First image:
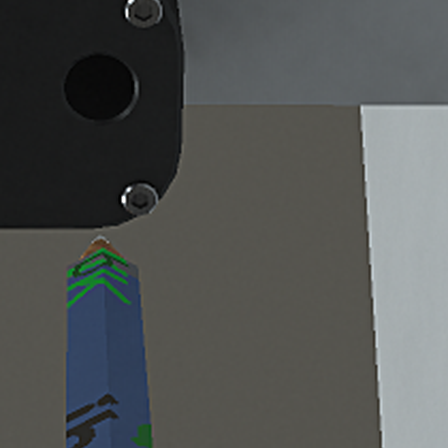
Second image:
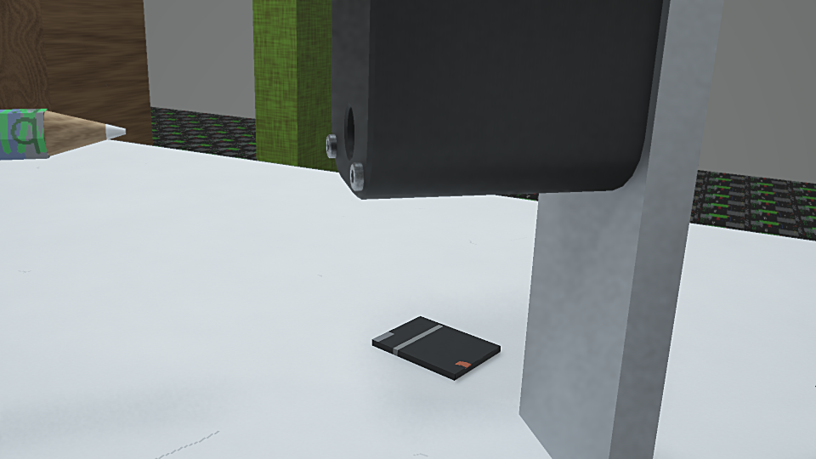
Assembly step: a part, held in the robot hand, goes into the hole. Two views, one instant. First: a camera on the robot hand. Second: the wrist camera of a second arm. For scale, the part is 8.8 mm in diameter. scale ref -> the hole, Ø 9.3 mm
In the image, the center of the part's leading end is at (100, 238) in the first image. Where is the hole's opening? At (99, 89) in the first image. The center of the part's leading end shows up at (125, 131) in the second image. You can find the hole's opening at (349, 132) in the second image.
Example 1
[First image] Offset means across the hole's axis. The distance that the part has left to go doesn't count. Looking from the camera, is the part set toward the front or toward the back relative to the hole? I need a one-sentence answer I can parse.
It is set toward the back.
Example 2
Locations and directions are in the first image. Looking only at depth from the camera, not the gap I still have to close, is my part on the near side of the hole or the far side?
It's on the far side.
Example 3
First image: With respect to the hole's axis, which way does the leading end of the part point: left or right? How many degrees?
left, 0.6 degrees
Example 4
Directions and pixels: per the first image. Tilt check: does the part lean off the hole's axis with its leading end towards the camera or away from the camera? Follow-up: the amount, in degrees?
away, 2.7 degrees
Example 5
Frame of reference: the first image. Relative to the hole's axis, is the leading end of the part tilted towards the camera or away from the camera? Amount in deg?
away, 2.7 degrees
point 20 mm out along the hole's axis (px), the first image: (100, 151)
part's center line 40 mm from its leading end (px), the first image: (107, 414)
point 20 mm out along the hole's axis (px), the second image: (236, 133)
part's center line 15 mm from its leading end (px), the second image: (28, 134)
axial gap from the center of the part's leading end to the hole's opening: 38 mm
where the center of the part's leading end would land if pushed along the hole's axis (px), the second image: (346, 129)
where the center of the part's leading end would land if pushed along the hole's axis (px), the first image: (98, 107)
